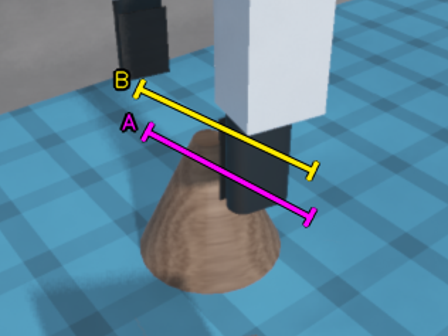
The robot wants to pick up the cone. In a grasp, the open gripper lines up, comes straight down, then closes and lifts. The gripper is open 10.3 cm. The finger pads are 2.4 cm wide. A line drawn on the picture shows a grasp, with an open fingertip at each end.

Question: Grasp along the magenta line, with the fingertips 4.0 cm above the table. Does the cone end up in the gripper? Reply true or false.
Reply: true
